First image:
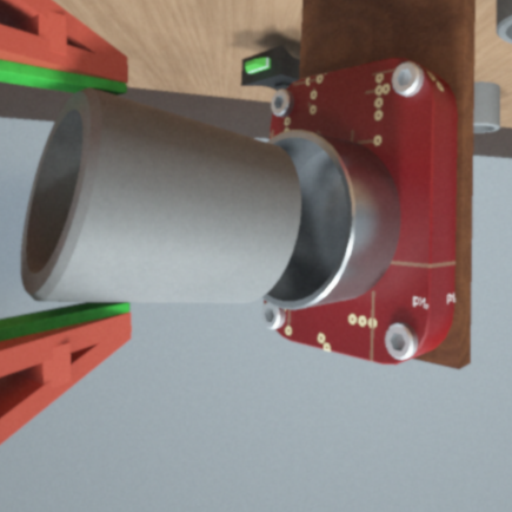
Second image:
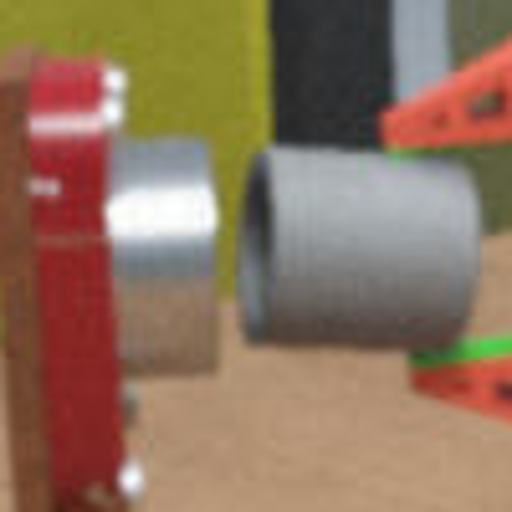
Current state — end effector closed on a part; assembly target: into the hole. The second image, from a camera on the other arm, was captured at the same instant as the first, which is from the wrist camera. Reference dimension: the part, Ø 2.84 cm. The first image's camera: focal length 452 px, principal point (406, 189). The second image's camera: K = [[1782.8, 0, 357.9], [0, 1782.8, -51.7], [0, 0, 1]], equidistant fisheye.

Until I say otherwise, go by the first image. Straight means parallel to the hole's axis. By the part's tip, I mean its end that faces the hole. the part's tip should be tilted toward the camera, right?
no
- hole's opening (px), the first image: (286, 218)
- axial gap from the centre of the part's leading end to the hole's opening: 6.2 mm
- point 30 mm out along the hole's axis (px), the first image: (108, 213)
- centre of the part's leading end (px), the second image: (255, 248)
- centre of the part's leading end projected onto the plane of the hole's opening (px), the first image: (279, 221)

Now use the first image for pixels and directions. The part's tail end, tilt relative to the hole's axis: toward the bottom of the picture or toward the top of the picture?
up

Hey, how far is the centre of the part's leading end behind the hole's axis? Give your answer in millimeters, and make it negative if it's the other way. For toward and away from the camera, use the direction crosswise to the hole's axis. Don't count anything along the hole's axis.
2.0

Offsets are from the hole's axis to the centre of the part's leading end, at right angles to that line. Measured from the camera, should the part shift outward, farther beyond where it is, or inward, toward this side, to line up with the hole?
Inward

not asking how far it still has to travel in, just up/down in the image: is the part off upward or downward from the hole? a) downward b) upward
a
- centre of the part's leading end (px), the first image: (251, 220)
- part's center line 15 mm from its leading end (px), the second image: (358, 253)
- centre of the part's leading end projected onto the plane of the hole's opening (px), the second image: (211, 250)
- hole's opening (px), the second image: (212, 257)
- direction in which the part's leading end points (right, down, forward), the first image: [0.64, 0.19, 0.74]
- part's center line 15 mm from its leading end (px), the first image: (164, 207)
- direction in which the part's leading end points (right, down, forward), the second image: [-0.97, -0.08, -0.23]
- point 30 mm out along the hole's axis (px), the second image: (425, 245)
